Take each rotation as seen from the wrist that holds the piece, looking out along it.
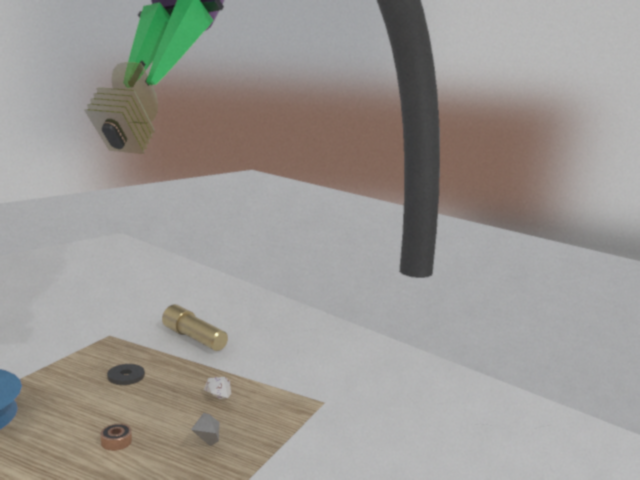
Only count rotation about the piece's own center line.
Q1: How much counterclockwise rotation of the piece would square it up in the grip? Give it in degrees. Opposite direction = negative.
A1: -17
